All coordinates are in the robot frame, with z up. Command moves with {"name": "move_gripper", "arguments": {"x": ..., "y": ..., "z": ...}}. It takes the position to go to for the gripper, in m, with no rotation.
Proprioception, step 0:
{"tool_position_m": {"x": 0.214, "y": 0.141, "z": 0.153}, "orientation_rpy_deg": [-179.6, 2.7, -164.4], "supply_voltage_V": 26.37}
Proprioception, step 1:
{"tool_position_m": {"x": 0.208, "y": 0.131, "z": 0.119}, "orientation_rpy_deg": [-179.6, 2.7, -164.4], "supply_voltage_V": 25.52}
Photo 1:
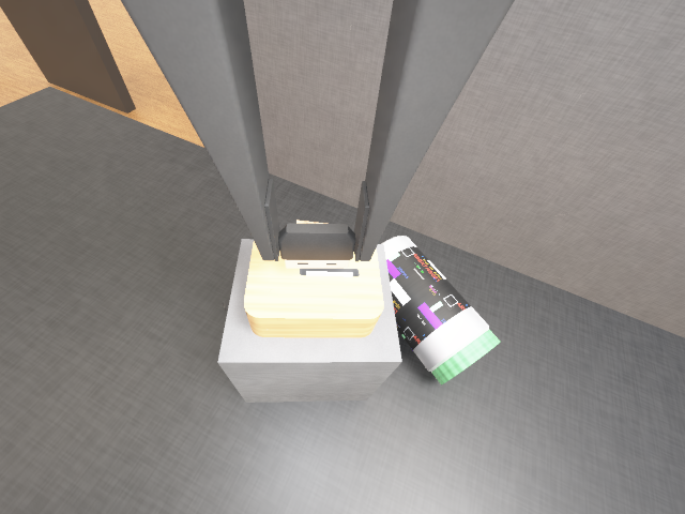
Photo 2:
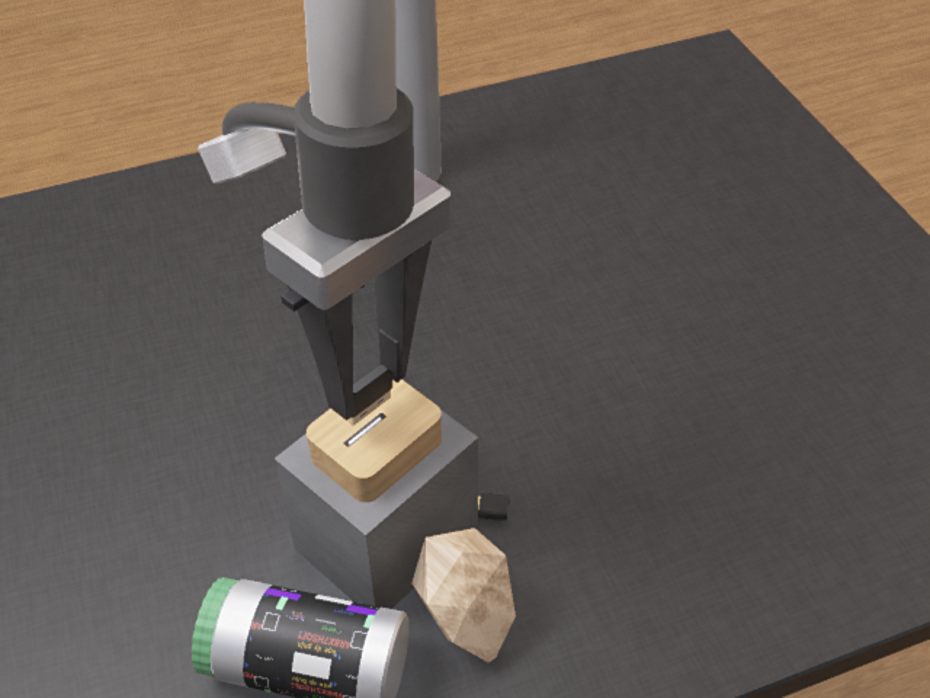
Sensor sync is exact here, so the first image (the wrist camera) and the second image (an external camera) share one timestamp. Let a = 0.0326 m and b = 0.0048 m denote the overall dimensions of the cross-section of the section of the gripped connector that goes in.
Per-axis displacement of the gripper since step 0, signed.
{"x": -0.006, "y": -0.010, "z": -0.034}

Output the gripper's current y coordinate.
0.131 m

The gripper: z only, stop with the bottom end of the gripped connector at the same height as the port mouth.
{"name": "move_gripper", "arguments": {"x": 0.208, "y": 0.131, "z": 0.109}}
